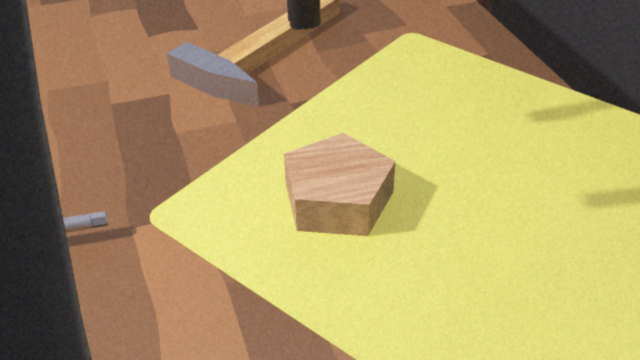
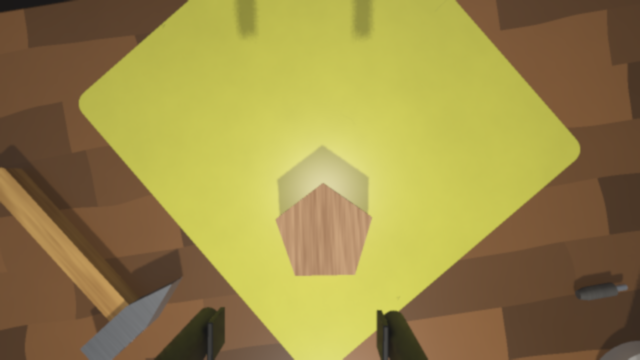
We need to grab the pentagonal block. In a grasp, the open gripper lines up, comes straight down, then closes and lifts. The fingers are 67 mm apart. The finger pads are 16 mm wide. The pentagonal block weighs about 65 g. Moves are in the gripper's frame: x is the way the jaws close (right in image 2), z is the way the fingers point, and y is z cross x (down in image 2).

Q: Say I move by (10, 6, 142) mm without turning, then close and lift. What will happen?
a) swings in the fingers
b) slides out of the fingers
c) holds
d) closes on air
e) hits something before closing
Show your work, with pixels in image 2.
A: Open fingertips: (283, 264) and (364, 265)
Their height above the table: 12 mm
Way in: clear.
The fingers overlap it by 17 mm from their tips.
Width at the pads: 54 mm
Once gripped, the pads press on it about 20° from head-on.
Weight: about 65 g
Center of mass: (324, 231), 29 mm horizontally from the middle of where it's gripped
The pads can hold that.
Answer: c

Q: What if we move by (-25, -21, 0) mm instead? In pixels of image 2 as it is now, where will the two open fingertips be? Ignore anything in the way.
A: (168, 277) and (319, 279)

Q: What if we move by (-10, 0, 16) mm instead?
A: (213, 311) and (350, 314)

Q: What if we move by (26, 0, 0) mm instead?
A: (283, 326) and (435, 328)

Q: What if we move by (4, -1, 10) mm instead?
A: (238, 314) and (381, 316)

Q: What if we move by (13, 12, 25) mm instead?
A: (263, 328) and (395, 331)

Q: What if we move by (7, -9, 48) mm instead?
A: (259, 276) and (376, 277)

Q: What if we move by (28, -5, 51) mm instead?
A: (297, 283) and (413, 284)
